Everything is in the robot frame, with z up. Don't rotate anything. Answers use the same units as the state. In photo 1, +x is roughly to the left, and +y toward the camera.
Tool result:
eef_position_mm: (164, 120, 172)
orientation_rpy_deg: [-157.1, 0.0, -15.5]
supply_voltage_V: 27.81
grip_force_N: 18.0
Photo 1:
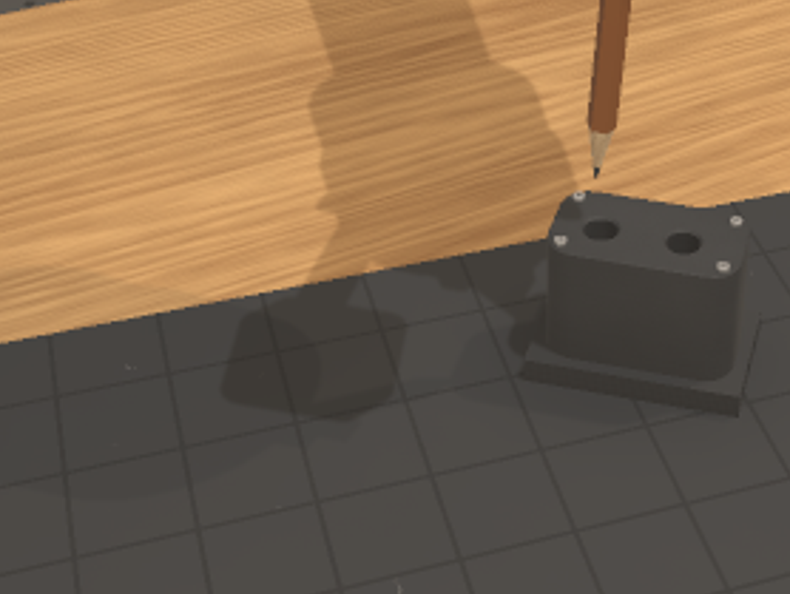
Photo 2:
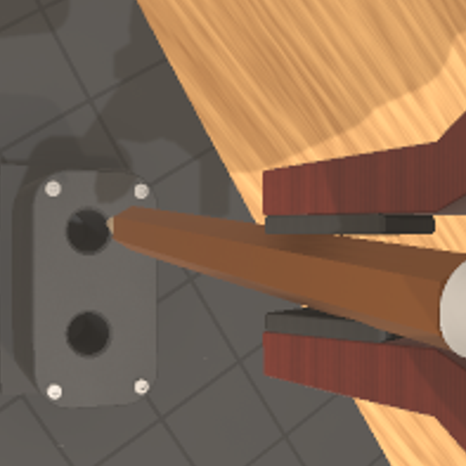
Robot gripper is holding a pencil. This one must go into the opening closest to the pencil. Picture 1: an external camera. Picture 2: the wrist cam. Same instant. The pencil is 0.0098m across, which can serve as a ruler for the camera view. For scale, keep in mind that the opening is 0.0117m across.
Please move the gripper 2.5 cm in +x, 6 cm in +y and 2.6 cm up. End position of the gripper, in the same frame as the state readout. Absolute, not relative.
(189, 180, 198)

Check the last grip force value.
18.0 N
